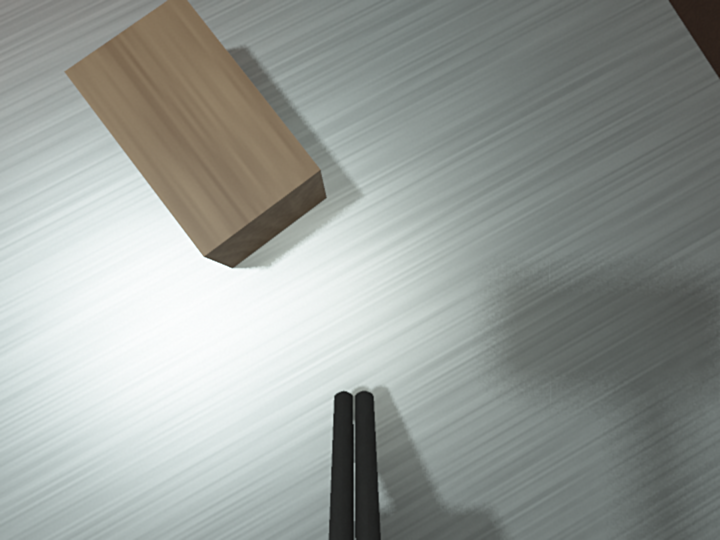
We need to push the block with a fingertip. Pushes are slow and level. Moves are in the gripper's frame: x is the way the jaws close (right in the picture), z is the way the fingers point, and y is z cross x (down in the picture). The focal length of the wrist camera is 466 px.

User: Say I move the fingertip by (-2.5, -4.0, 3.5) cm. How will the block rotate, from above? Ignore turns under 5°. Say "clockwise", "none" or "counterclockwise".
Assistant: none
